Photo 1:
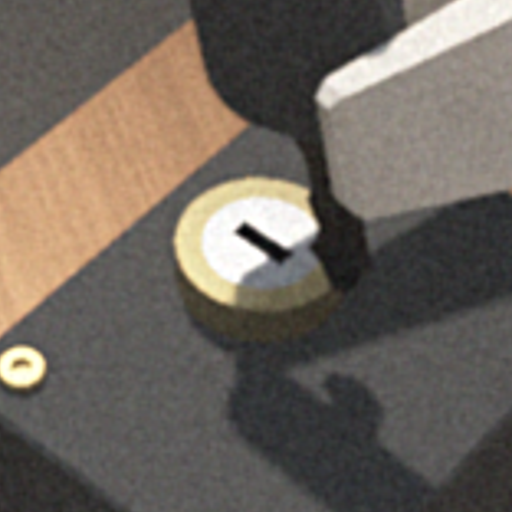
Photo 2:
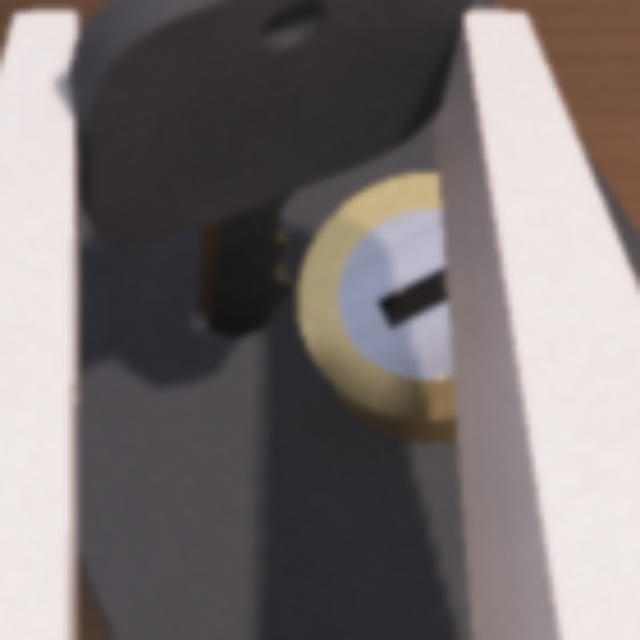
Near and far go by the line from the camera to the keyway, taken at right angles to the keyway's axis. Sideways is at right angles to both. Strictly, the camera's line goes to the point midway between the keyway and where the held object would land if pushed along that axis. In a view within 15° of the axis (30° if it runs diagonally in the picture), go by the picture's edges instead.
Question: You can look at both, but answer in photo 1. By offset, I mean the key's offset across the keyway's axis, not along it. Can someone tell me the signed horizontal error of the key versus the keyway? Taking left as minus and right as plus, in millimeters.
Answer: +9 mm
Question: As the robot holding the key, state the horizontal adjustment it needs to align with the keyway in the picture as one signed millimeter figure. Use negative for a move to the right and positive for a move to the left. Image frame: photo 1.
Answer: +9 mm
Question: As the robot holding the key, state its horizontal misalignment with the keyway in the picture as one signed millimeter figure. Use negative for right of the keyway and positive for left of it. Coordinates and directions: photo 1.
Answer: -9 mm
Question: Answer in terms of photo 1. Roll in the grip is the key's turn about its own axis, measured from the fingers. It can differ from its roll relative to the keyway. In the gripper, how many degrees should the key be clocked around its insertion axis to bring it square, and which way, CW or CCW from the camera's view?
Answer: 24° CW
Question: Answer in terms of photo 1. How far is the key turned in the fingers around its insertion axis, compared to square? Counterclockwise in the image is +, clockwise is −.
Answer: 24°
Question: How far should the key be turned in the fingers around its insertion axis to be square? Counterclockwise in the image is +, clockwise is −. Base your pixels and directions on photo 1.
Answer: -24°
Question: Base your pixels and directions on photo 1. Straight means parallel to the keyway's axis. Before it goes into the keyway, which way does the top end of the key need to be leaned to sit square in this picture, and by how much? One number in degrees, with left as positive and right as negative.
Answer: -14°
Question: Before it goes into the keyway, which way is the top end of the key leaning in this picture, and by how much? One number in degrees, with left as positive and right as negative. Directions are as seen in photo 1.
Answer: 14°
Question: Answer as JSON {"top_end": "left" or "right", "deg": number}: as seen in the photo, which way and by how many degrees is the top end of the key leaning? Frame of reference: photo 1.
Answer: {"top_end": "left", "deg": 14}
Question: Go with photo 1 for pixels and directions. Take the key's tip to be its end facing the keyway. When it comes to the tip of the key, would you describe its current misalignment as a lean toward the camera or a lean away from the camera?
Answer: Toward
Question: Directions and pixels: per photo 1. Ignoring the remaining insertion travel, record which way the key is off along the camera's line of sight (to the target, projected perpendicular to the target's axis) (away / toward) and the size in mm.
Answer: Toward, 9 mm
